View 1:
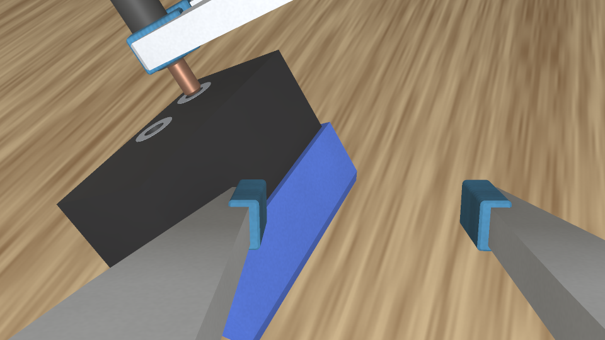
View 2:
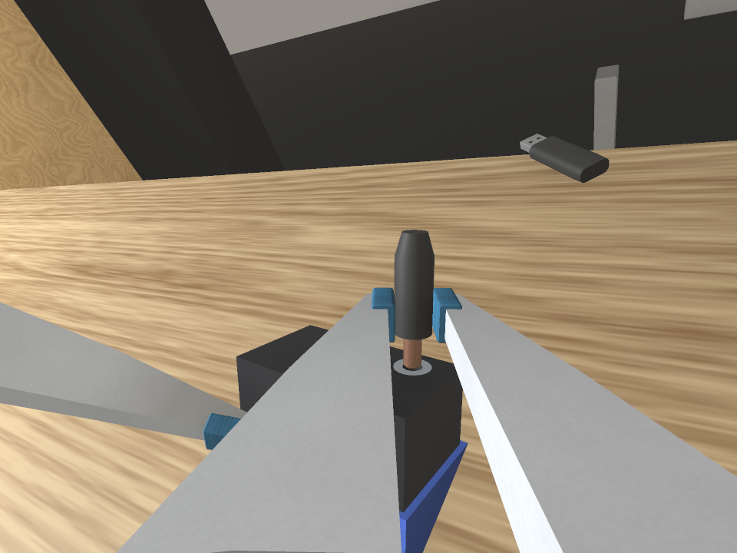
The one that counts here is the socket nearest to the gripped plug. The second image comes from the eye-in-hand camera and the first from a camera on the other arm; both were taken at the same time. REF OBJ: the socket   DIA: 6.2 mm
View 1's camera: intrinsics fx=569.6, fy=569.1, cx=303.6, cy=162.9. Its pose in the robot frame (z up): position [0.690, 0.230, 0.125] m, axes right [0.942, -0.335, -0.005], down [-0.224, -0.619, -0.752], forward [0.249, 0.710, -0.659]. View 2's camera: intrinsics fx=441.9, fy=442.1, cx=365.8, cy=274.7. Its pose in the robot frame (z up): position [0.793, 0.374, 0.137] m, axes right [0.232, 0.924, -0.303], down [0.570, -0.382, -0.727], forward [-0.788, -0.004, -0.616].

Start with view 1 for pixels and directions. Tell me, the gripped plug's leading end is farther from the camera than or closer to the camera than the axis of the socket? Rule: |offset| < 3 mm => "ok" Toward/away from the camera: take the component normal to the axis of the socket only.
ok
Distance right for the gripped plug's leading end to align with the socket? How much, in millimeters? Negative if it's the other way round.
-0.2
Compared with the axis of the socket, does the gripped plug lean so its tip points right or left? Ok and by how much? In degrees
0°
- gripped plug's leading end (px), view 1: (194, 92)
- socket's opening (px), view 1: (194, 92)
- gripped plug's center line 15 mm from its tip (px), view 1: (166, 48)
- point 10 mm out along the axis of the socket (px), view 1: (175, 64)
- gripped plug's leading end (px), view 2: (412, 366)
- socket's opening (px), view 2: (412, 366)
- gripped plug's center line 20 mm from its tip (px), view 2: (413, 303)
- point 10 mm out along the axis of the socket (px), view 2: (413, 335)
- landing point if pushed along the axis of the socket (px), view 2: (412, 366)
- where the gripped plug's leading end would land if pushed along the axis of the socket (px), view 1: (194, 92)
